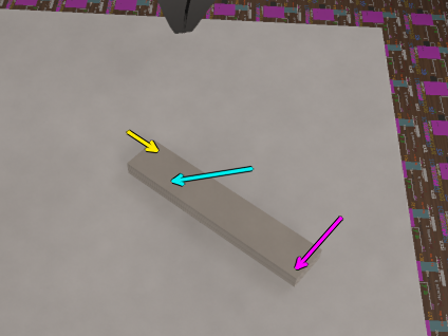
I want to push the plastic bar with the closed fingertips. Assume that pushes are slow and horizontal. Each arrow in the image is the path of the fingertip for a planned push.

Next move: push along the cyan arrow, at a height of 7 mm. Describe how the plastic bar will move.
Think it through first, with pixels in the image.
The push goes from (251, 168) to (173, 181).
In the image, it goes mostly left.
The center of mass is at (220, 209).
The push's line passes above the center of mass.
Pushing left, above the center of mass, turns it counterclockwise.
Answer: It slides, and turns counterclockwise by about 20° (seen from above).
